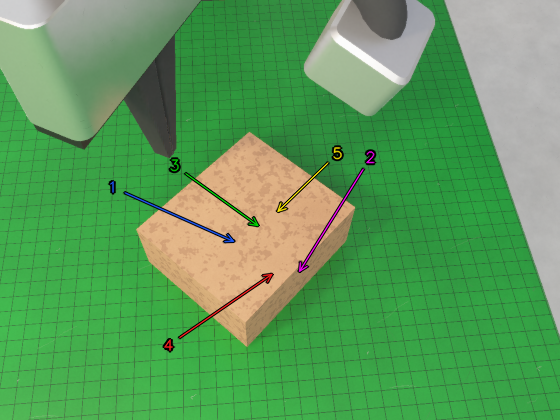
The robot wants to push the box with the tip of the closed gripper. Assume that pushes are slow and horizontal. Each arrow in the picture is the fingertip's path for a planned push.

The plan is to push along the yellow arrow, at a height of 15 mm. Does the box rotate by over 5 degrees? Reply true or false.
false
